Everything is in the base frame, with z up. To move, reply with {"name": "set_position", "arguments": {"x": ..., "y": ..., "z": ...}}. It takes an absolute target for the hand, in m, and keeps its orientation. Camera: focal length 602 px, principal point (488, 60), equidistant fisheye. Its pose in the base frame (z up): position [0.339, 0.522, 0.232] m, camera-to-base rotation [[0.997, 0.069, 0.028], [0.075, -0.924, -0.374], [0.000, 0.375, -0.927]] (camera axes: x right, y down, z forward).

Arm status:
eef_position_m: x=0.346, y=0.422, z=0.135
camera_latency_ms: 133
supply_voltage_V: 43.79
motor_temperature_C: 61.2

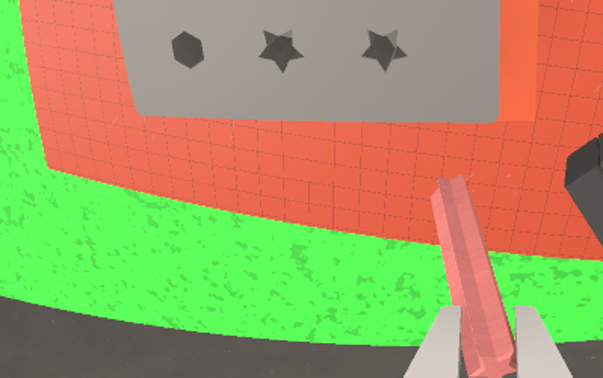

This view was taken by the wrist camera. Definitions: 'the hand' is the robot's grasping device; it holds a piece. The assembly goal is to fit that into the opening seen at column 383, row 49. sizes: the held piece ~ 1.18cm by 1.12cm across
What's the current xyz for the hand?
x=0.346, y=0.422, z=0.135

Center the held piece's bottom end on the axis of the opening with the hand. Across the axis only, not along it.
{"name": "set_position", "arguments": {"x": 0.324, "y": 0.458, "z": 0.135}}

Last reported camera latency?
133 ms
